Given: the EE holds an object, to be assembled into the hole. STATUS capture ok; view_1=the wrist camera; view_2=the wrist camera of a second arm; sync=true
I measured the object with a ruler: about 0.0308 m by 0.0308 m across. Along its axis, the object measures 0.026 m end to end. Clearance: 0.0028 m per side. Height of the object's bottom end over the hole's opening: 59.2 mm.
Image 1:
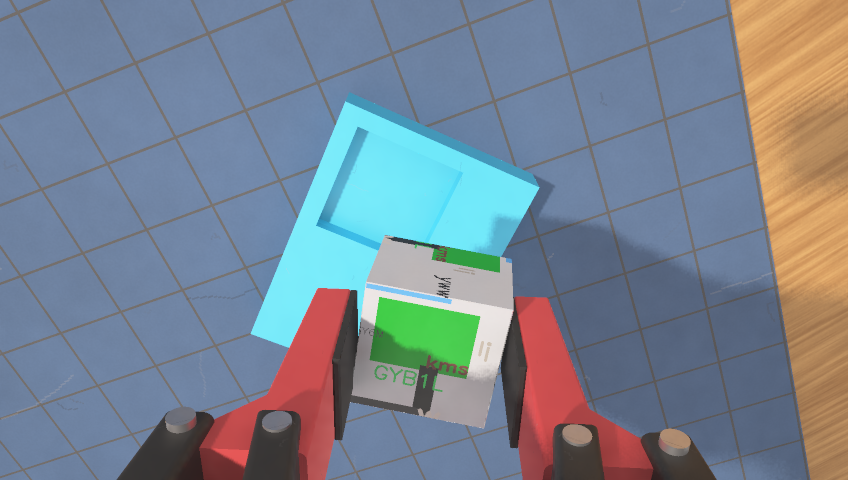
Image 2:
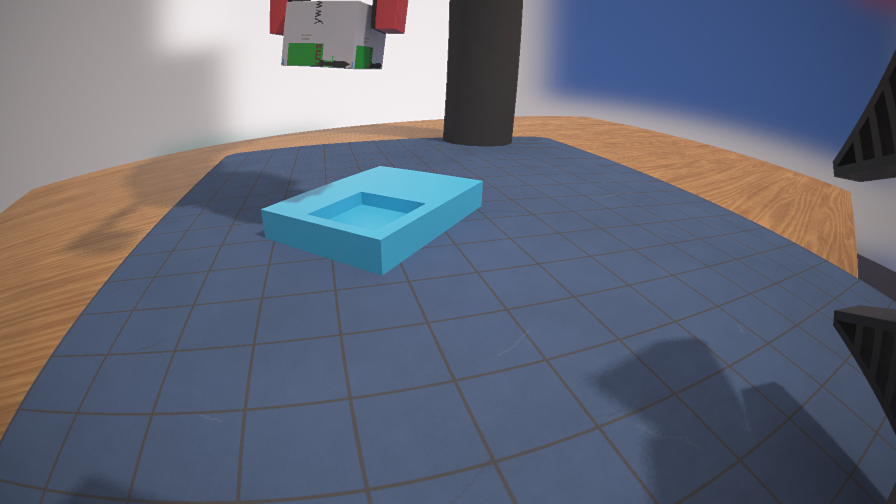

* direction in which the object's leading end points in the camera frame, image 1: [0.10, -0.40, 0.91]
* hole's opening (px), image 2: (367, 208)
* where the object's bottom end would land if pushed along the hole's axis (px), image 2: (339, 203)
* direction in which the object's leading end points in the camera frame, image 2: [-0.13, 0.89, 0.43]

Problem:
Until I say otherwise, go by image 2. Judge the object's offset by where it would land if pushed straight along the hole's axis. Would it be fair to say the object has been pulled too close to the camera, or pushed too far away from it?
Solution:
pushed

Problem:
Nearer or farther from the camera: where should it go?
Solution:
nearer
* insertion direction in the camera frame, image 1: [-0.02, -0.42, 0.91]
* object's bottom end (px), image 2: (333, 66)
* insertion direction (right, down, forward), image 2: [-0.02, 0.91, 0.41]

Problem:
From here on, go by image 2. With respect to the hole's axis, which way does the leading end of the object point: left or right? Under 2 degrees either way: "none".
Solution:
left

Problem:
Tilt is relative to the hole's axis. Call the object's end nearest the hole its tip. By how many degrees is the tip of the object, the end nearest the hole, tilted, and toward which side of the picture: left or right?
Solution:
6° to the left

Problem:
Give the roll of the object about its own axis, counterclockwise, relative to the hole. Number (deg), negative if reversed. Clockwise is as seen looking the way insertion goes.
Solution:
15

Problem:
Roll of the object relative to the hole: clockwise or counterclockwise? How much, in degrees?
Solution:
counterclockwise, 15 degrees
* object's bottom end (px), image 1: (437, 302)
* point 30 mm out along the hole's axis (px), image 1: (385, 236)

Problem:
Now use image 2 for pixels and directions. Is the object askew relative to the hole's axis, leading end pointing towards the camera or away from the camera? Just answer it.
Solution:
away

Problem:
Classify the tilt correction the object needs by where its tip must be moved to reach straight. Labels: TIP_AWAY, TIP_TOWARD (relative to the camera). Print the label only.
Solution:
TIP_TOWARD
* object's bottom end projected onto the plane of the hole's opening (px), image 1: (431, 214)
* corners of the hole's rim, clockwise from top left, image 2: (306, 214), (361, 191), (426, 203), (375, 230)

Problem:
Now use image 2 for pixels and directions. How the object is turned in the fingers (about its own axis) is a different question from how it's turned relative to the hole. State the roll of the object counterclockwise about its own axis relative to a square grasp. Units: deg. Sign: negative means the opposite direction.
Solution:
-7
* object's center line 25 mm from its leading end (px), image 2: (339, 7)
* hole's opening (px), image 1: (388, 199)
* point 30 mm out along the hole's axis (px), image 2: (364, 137)
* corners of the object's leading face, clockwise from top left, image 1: (385, 234), (511, 258), (486, 365), (368, 342)

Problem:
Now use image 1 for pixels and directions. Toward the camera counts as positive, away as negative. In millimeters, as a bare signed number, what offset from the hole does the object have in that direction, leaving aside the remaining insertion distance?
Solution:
-5.0

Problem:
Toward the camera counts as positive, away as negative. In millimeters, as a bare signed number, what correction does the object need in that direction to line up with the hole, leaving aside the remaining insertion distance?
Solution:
5.0
